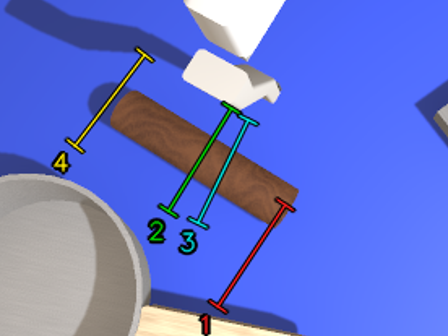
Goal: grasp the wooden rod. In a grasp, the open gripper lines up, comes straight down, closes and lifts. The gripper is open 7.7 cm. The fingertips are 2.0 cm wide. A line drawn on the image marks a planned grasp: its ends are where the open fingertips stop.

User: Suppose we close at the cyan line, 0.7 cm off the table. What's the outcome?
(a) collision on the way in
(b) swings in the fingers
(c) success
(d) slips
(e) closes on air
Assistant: c
